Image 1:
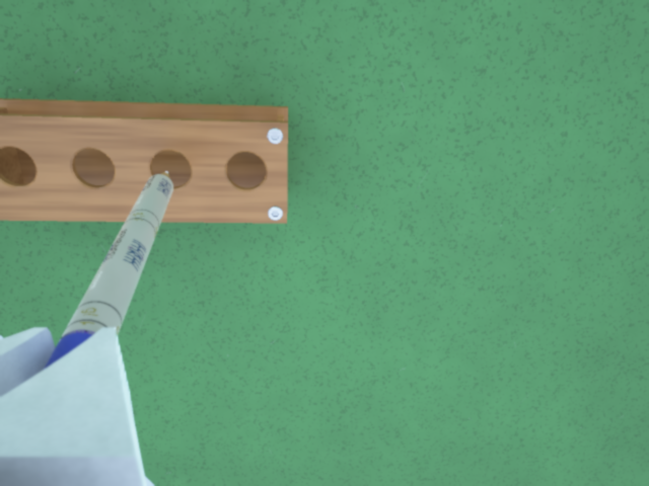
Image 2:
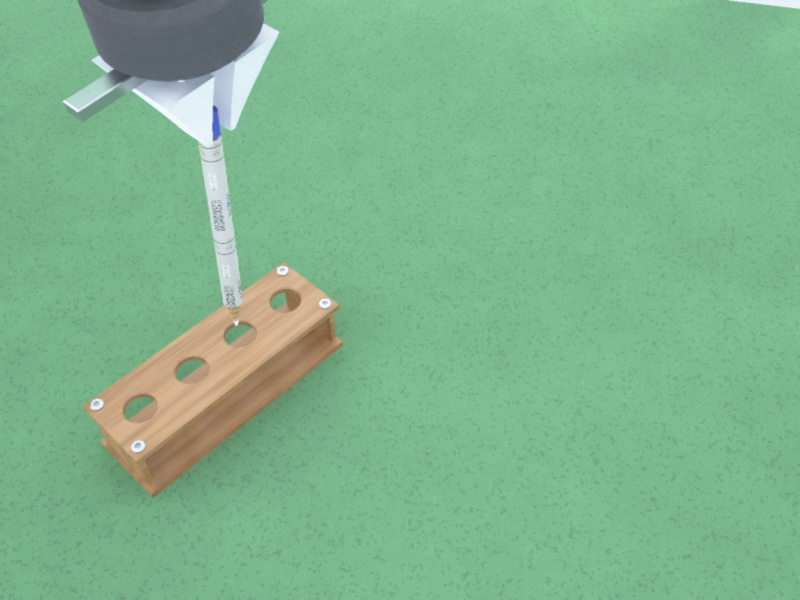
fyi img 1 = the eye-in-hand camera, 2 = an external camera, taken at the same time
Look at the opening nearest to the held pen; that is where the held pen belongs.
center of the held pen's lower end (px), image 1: (166, 172)
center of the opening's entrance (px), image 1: (170, 170)
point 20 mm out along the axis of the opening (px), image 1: (159, 185)
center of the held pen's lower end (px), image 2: (236, 325)
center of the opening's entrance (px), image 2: (239, 333)
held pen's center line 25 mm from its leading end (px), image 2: (231, 293)
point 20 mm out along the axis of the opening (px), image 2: (234, 310)
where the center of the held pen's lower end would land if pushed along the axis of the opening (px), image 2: (238, 332)
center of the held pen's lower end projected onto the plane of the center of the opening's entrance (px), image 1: (169, 168)
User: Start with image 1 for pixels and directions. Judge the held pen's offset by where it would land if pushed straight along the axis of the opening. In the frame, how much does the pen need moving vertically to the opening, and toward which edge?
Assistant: 1.1 mm, toward the bottom edge
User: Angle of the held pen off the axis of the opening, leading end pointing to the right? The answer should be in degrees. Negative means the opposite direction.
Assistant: -5
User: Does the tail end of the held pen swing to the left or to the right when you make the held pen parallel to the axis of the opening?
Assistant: left
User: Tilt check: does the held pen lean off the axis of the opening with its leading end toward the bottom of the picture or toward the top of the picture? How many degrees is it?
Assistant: 1° down
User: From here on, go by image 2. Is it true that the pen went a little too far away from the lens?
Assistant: Yes
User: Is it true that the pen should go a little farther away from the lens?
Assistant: No
